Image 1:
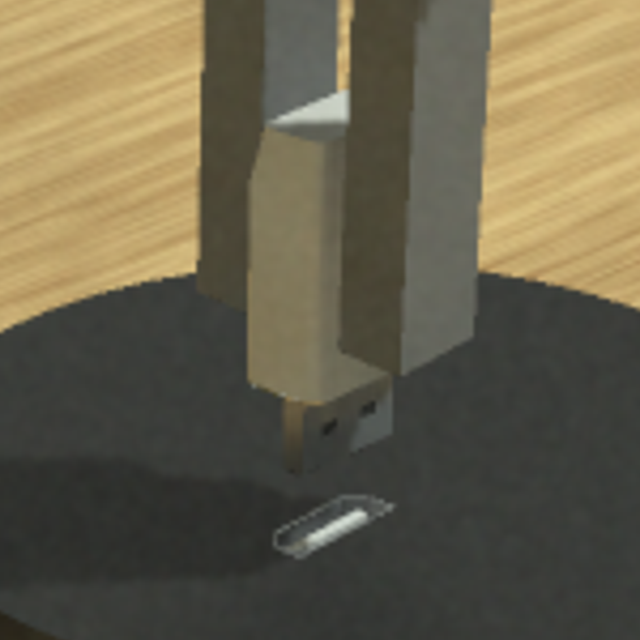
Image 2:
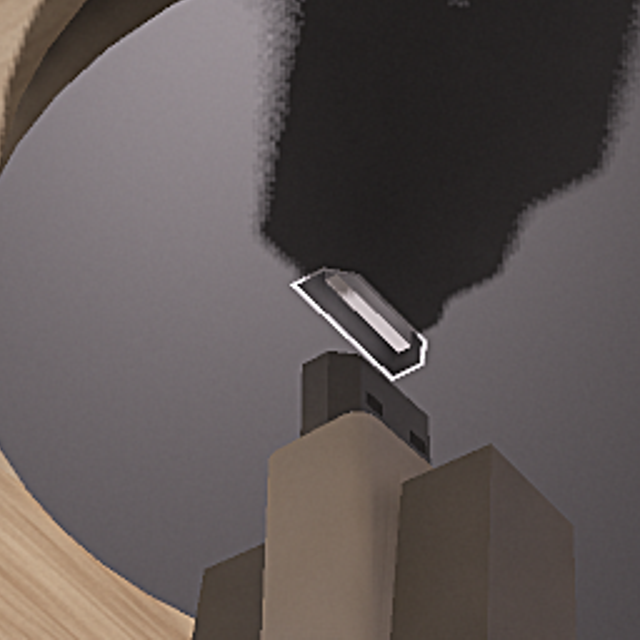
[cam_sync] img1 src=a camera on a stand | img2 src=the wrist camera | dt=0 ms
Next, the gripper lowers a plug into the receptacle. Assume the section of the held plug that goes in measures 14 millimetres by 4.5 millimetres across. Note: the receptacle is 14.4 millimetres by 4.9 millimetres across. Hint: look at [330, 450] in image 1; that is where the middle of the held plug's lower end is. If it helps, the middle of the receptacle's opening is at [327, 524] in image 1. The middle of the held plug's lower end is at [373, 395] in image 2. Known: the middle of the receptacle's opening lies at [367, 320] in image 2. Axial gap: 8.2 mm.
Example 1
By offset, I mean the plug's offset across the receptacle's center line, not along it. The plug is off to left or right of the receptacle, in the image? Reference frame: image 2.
Right
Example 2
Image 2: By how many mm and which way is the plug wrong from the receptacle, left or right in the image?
1 mm right
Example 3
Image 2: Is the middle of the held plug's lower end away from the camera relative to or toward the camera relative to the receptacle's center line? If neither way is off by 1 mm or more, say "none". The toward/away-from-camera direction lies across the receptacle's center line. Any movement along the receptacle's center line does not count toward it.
none
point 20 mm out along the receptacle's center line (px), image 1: [332, 352]
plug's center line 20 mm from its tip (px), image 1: [334, 272]
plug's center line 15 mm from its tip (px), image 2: [376, 545]
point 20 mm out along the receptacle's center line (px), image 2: [359, 508]
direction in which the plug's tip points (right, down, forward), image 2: [-0.09, -0.55, 0.83]
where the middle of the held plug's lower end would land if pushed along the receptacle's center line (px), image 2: [376, 322]
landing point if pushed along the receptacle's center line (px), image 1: [328, 520]
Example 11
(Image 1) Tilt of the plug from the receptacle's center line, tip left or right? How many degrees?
0 degrees
